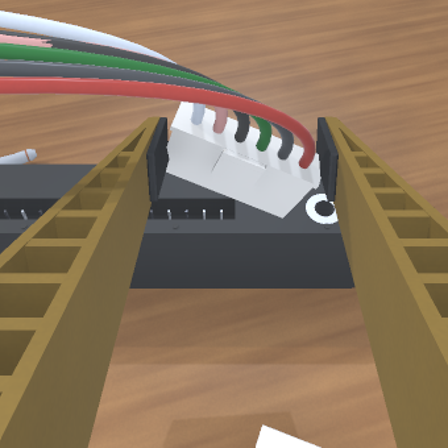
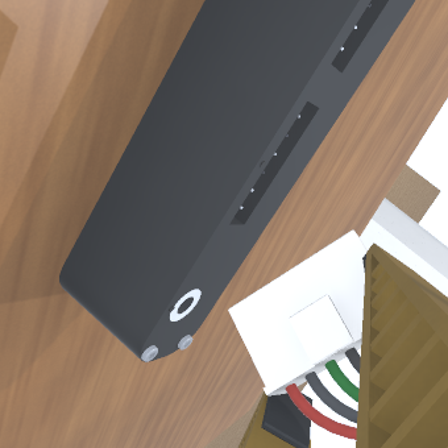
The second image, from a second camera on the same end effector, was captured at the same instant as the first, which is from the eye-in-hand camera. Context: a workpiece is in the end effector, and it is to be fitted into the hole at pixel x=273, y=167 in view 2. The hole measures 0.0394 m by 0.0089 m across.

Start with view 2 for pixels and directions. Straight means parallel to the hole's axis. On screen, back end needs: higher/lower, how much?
Higher, 19°

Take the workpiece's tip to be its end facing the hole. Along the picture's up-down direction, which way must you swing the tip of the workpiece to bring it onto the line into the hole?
Downward

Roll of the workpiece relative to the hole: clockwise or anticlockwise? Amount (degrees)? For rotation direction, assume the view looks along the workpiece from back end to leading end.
14 degrees clockwise

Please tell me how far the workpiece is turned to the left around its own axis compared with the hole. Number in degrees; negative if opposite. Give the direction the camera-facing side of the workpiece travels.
-14

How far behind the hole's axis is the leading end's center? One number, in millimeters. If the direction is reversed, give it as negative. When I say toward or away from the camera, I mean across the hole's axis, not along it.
-4.8

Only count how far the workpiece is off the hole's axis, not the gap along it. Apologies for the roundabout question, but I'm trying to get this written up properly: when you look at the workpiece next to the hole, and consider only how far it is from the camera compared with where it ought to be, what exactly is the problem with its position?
It's too close to the camera

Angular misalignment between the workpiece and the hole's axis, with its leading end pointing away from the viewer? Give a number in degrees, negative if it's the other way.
11

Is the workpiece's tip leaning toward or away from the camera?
It's leaning away from the camera.

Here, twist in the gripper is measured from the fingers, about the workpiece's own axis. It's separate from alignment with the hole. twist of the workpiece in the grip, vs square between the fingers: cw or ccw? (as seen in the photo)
cw

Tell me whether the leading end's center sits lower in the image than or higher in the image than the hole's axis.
Lower

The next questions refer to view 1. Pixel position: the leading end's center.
(225, 181)

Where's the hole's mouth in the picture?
(177, 208)

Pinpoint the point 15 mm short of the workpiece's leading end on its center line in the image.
(239, 160)

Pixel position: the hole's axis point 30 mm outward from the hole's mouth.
(168, 148)

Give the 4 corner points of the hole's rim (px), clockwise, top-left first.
(121, 198), (235, 198), (235, 219), (117, 219)

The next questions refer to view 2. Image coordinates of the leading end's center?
(294, 273)

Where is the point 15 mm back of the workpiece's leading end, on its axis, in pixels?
(320, 321)

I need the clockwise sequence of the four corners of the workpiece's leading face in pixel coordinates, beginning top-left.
(227, 308), (353, 228), (360, 239), (241, 315)

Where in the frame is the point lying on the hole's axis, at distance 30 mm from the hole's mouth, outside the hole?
(356, 233)

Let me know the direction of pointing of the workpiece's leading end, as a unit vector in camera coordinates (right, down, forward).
[-0.46, -0.84, 0.29]

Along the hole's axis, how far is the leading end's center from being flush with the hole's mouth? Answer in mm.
25.1 mm

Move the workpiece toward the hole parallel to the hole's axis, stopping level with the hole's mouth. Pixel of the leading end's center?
(225, 216)

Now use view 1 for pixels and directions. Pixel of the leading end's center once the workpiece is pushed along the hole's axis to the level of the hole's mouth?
(227, 230)
